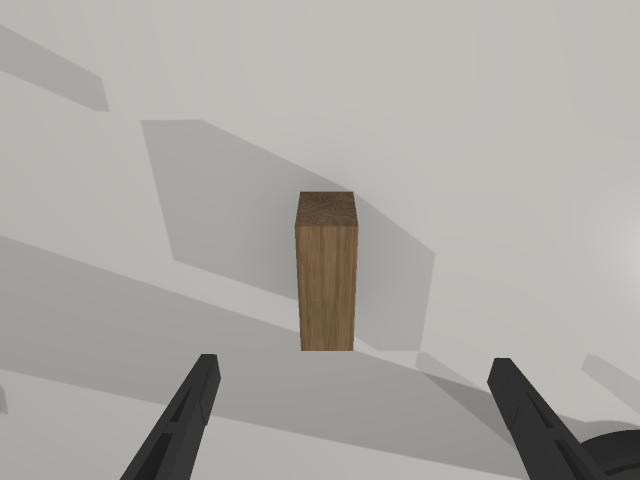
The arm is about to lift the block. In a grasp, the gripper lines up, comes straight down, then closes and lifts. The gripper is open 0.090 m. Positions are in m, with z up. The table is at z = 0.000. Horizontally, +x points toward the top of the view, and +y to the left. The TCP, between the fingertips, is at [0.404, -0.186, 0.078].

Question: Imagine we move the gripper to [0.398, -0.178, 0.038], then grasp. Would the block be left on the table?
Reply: Yes.

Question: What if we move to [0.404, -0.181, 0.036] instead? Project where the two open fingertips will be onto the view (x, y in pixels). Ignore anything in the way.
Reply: [231, 289] and [441, 291]

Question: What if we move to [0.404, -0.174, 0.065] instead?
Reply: [194, 338] and [443, 341]
